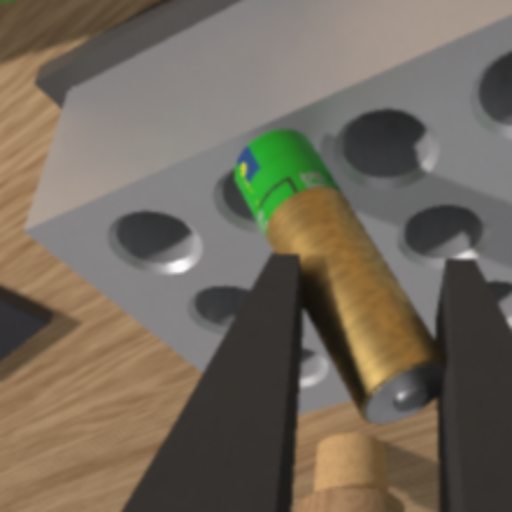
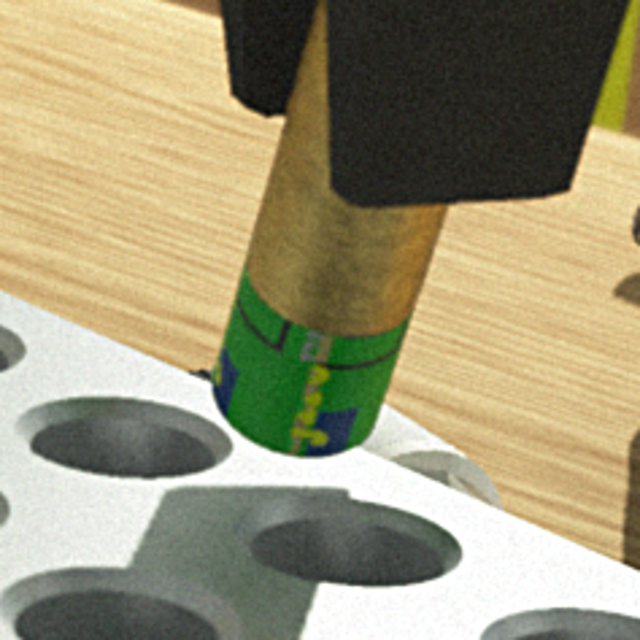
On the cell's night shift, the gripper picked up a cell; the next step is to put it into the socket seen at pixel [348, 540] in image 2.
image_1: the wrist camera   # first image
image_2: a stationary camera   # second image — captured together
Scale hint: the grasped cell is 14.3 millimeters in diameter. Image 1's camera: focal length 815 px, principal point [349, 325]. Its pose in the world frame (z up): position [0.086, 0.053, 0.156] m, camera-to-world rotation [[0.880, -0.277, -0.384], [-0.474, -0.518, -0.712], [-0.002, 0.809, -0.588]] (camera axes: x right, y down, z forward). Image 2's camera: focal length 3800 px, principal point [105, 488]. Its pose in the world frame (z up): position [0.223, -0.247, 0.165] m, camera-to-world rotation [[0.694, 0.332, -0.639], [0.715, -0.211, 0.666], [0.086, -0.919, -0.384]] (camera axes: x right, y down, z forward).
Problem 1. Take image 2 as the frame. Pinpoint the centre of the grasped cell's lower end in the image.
[293, 400]

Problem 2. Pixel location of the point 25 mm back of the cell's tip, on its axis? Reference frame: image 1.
[333, 266]

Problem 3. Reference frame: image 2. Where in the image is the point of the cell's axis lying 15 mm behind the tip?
[333, 271]

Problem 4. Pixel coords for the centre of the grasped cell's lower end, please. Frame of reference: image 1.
[273, 162]

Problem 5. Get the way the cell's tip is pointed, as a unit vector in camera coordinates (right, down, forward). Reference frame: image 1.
[-0.42, -0.74, 0.52]

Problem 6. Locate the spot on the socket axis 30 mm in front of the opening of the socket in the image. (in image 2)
[392, 178]

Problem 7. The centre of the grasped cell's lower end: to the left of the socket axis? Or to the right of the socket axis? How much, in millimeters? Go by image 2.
left, 6 mm

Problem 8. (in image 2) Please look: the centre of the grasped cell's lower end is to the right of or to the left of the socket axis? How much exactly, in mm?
left, 6 mm

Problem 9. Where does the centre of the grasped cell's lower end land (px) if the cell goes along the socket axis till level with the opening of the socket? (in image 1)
[275, 145]

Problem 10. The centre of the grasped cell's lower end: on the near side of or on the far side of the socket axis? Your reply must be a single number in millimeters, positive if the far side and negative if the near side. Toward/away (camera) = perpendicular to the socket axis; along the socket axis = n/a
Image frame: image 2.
+18

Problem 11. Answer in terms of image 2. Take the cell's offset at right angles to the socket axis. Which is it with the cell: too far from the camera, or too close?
Too far from the camera, 18 mm.

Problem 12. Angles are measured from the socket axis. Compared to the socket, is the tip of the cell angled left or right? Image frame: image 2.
Left.

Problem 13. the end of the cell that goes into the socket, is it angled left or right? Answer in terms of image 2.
left

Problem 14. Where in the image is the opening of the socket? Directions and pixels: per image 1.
[386, 151]

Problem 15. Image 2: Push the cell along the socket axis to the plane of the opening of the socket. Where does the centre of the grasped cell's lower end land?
[288, 447]

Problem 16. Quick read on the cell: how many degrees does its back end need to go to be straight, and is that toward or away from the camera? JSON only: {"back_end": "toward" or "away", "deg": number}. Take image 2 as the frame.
{"back_end": "away", "deg": 24}

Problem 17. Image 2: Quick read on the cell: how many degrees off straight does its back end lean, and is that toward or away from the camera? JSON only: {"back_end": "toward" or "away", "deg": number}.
{"back_end": "toward", "deg": 24}
